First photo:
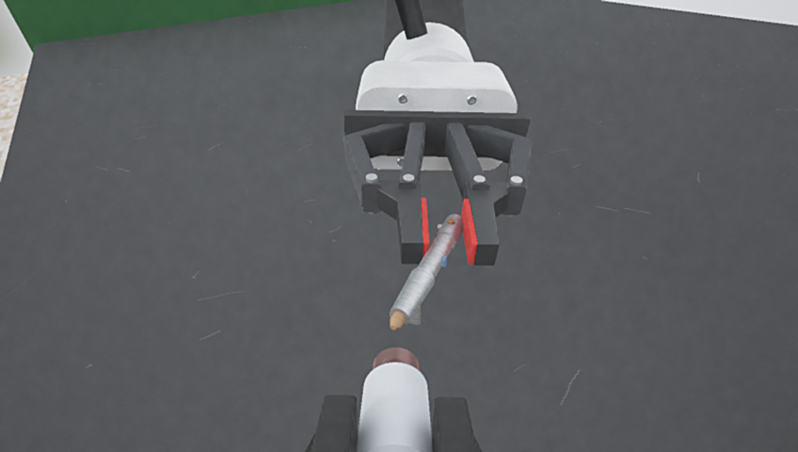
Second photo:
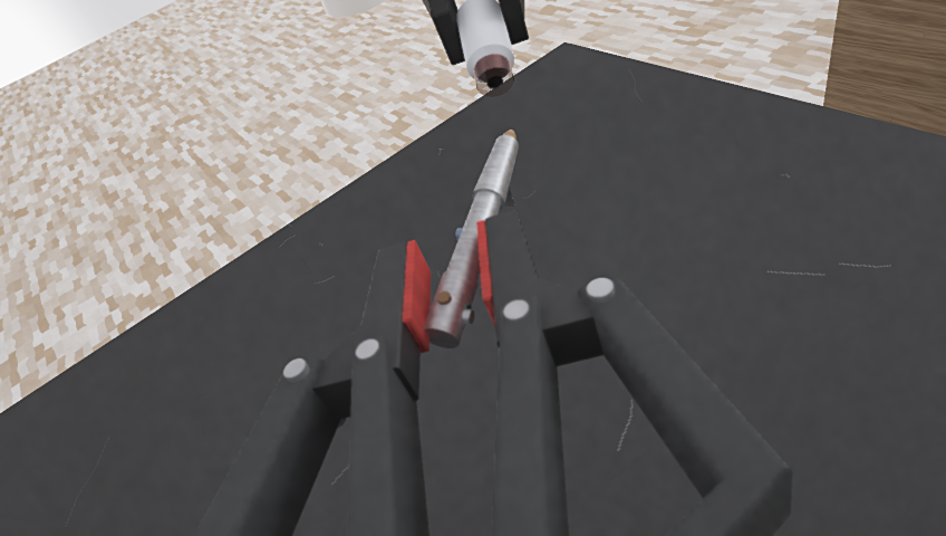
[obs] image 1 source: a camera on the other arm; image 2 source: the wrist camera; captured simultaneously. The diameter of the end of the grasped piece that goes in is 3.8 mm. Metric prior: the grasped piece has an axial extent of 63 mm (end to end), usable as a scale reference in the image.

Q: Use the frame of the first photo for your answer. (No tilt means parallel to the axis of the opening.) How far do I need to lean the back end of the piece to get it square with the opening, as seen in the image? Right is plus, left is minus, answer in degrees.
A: -22°

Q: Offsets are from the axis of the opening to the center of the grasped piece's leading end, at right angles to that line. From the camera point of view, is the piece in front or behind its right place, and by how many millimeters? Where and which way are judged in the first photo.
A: Behind, 1.0 mm

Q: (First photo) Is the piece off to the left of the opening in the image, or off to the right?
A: It's off to the left.

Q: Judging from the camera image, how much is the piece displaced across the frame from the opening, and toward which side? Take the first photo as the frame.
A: 1.0 mm toward the left

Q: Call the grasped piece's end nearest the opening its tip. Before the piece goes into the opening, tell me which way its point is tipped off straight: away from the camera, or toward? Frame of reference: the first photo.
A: Away

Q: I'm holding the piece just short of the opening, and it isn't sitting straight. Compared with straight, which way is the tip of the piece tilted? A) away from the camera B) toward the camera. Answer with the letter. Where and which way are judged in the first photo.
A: A
